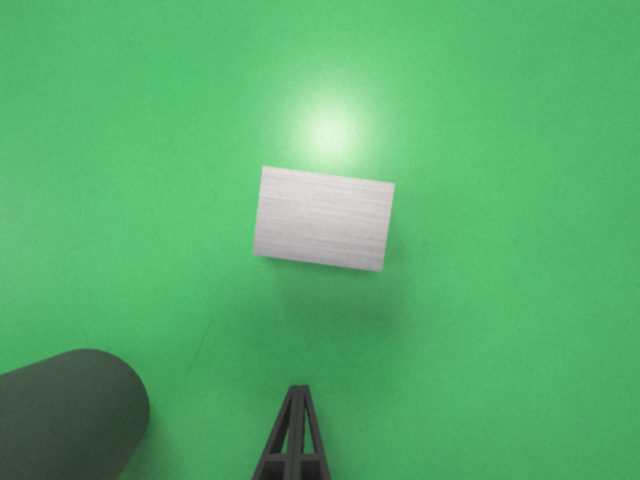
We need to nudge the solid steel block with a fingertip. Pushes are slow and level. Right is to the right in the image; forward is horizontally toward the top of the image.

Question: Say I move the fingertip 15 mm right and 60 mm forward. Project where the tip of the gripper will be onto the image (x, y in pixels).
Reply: [343, 222]

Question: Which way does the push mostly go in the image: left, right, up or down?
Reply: up

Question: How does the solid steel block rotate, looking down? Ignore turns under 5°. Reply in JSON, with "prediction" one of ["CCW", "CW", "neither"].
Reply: {"prediction": "CCW"}

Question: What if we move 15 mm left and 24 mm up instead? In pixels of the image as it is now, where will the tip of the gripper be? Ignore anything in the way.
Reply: [239, 436]
